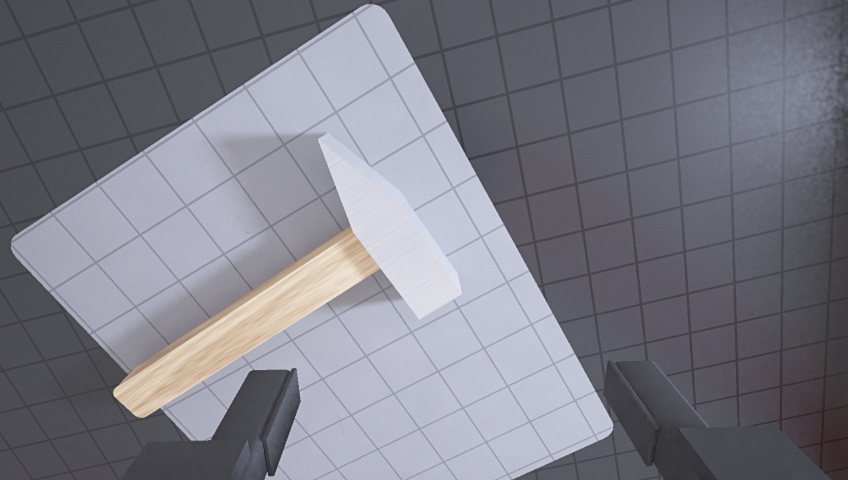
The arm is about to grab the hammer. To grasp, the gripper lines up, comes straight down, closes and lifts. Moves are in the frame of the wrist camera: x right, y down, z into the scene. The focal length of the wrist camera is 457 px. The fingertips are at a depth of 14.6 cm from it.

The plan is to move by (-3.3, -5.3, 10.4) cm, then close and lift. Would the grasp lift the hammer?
No.

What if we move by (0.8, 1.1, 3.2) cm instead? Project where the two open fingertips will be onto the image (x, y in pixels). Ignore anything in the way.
(341, 387) and (591, 381)

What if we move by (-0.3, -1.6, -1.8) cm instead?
(272, 349) and (620, 341)

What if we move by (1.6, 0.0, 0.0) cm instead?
(350, 384) and (655, 377)

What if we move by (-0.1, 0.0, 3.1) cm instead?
(318, 359) and (570, 353)

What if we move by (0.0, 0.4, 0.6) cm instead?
(303, 389) and (597, 382)

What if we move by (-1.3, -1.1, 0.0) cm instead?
(258, 351) and (564, 343)

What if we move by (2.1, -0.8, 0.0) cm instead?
(365, 359) and (670, 352)
